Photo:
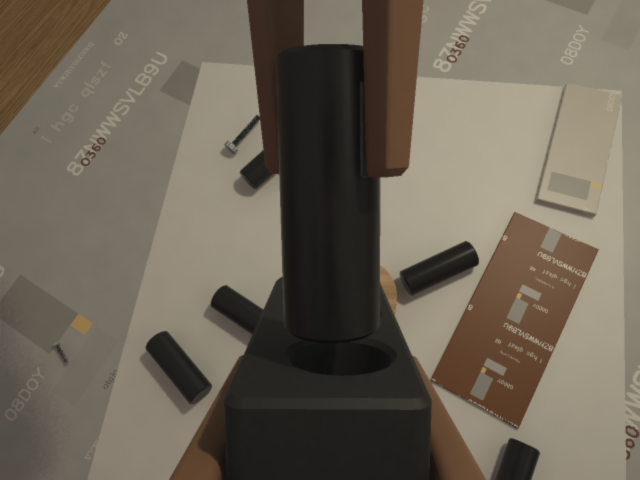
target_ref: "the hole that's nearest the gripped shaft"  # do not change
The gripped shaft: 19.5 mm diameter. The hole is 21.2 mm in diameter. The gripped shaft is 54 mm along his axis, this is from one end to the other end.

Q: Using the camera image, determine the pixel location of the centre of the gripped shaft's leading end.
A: [331, 327]
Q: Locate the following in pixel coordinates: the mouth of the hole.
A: [340, 353]
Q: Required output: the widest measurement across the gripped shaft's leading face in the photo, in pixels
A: 86
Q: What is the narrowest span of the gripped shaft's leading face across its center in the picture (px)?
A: 29
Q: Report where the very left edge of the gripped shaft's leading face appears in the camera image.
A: [289, 327]
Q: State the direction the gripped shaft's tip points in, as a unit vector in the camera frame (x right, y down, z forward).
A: [0.02, 0.98, 0.18]
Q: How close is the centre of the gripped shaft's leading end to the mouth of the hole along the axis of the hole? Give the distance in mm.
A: 6.2 mm
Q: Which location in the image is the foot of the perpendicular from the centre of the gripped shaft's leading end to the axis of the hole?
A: [340, 324]
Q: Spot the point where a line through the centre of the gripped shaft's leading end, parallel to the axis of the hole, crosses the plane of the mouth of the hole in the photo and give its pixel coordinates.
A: [331, 356]
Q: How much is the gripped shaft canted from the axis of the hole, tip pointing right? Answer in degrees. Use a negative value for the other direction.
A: +1
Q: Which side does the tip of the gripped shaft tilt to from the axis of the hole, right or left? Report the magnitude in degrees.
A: 1° right
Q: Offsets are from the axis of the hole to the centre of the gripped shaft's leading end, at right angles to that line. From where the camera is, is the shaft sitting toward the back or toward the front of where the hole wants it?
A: front
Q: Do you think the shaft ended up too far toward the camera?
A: Yes
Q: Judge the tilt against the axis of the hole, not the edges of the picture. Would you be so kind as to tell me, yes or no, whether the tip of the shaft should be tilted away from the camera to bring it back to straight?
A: No
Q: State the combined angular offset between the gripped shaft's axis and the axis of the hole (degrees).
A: 2
